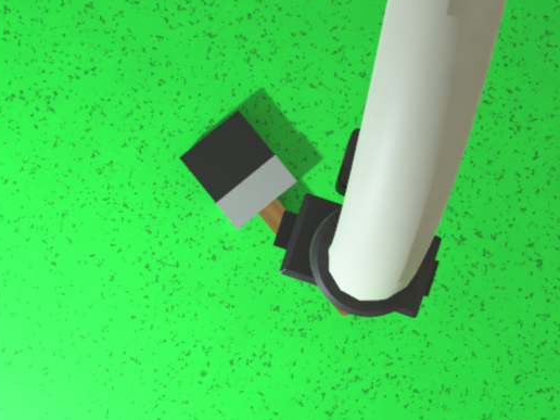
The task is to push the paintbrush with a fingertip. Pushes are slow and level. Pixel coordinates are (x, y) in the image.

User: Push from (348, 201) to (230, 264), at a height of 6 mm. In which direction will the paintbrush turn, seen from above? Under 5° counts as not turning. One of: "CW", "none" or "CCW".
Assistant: CW
